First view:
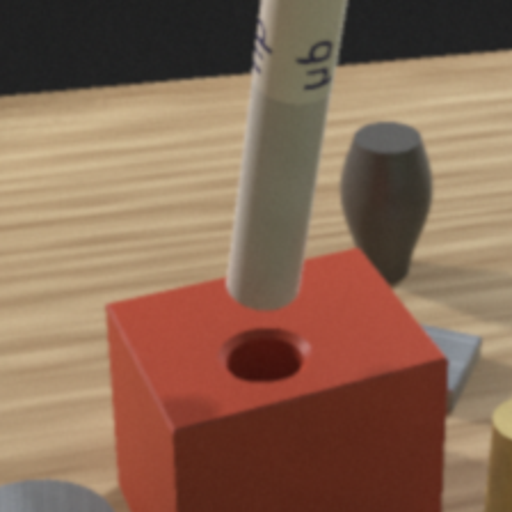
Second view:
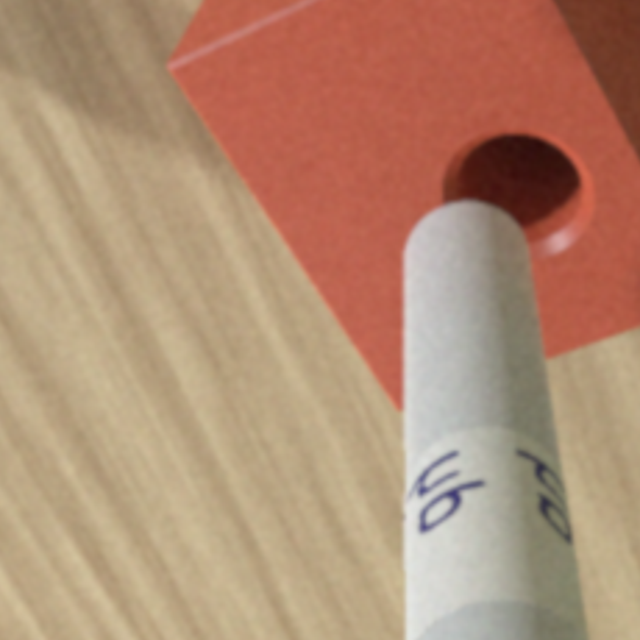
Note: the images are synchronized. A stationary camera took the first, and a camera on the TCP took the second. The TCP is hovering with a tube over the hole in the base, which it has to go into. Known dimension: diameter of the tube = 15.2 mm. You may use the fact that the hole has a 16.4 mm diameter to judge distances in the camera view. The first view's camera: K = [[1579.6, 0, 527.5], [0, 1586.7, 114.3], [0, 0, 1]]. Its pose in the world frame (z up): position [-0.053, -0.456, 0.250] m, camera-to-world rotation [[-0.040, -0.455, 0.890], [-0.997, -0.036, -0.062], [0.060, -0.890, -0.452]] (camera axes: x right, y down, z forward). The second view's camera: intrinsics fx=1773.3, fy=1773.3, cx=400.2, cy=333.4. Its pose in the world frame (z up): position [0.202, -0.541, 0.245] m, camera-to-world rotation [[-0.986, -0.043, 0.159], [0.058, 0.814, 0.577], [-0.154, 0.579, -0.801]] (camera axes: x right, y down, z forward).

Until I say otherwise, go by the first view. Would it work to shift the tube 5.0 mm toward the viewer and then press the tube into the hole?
Not yet. Tilt the tube's back end 7° to the left and 10° away from the viewer, pivoting on its leading end. Then make that move, and guide it straight in.
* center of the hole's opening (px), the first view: (264, 354)
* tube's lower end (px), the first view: (262, 288)
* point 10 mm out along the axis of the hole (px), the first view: (264, 315)
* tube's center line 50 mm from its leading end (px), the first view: (290, 98)
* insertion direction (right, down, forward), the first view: [-0.06, 0.89, 0.45]
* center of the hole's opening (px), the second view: (517, 195)
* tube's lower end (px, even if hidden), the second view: (466, 255)
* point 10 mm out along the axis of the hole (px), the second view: (509, 237)
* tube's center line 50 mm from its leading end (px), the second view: (483, 471)
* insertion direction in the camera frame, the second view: [0.15, -0.58, 0.80]
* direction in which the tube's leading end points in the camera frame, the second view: [0.00, -0.46, 0.89]
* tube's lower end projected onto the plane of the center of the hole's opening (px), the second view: (479, 199)
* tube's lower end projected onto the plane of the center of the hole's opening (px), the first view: (263, 340)
